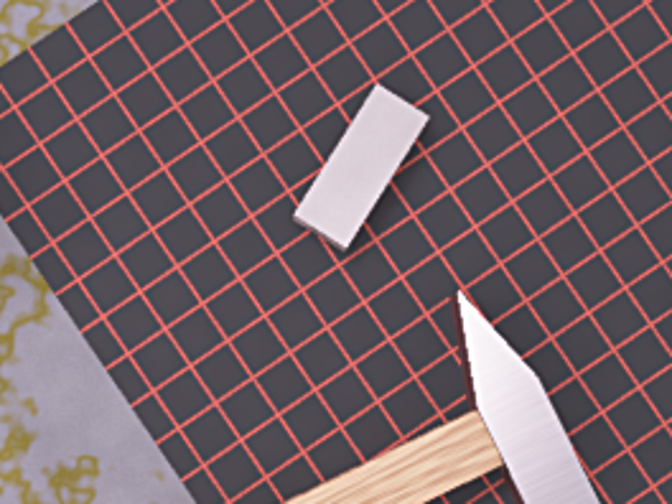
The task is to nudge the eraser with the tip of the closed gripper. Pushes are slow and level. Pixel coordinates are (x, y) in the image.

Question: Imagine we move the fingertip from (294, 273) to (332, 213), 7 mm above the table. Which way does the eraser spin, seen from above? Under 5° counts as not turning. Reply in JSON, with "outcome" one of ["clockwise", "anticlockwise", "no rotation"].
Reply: {"outcome": "no rotation"}
